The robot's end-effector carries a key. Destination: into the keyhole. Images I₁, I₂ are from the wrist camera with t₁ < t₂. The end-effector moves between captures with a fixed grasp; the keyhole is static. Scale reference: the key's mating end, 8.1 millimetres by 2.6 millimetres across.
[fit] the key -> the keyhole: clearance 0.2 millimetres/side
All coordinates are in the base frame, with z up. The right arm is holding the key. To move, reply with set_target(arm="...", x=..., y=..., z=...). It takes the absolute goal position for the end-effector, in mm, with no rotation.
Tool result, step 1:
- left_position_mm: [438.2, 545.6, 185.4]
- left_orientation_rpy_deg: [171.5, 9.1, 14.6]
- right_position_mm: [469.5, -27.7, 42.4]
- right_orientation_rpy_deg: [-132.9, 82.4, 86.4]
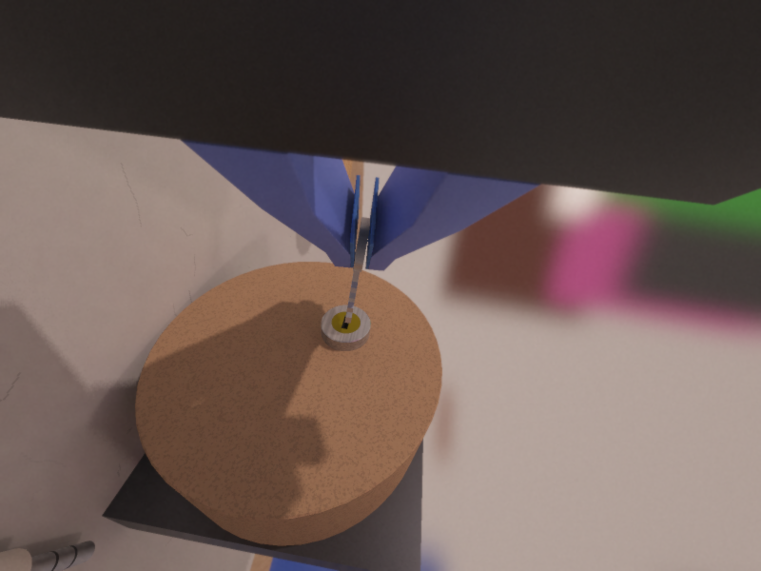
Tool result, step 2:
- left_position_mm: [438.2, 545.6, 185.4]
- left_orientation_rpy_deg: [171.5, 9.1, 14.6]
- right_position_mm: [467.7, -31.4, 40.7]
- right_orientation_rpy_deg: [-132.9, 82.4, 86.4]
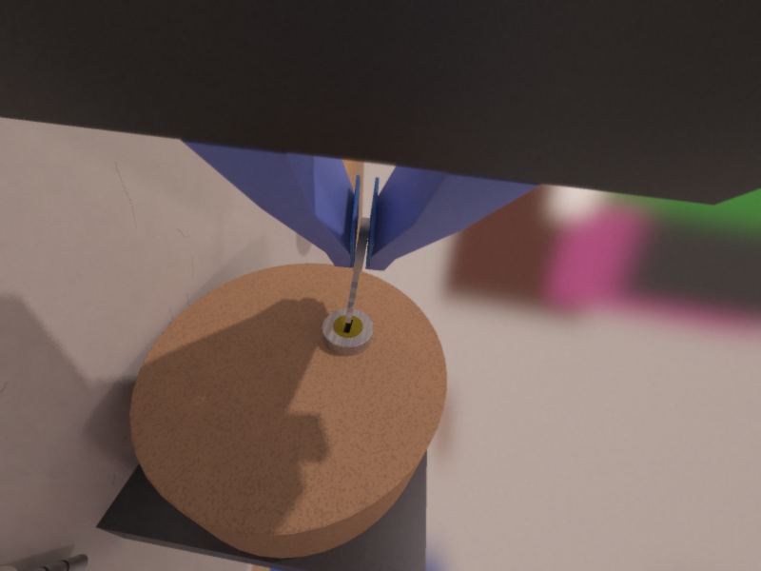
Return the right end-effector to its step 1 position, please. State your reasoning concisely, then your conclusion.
Now at [467.7, -31.4, 40.7]
Move by [1.8, 3.7, 1.7]
x: 467.7 + 1.8 = 469.5
y: -31.4 + 3.7 = -27.7
z: 40.7 + 1.7 = 42.4
So: set_target(arm="right", x=469.5, y=-27.7, z=42.4)
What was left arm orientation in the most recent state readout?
[171.5, 9.1, 14.6]
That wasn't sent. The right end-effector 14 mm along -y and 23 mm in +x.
set_target(arm="right", x=490.7, y=-45.4, z=40.7)
